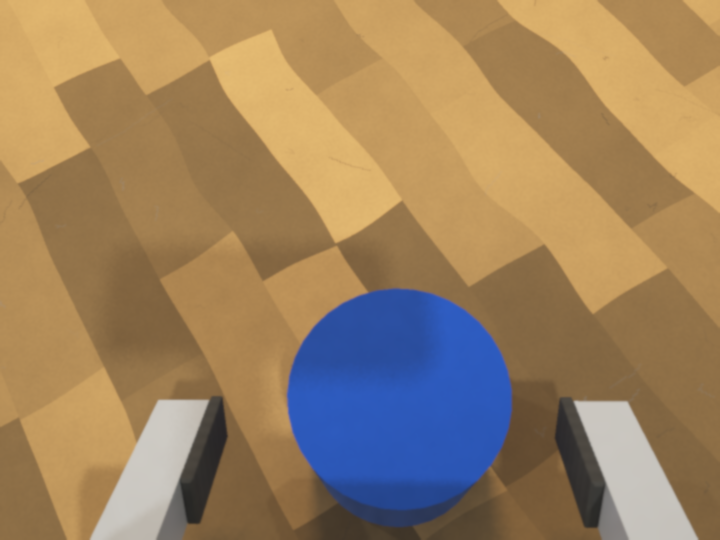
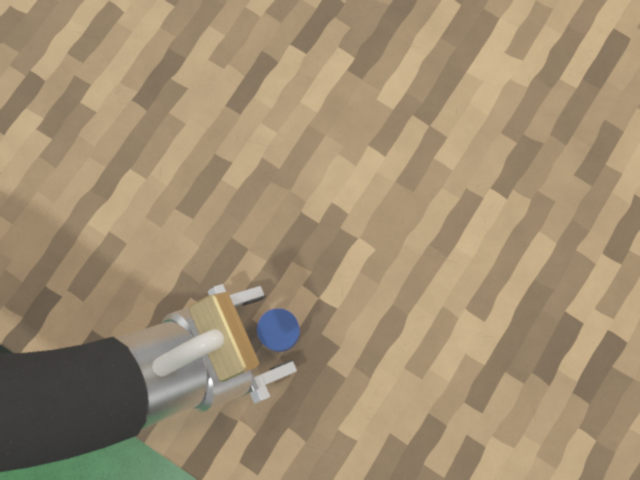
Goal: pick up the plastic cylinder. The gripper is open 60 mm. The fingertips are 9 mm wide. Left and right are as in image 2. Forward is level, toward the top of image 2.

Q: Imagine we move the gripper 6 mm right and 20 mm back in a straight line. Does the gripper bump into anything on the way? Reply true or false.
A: true
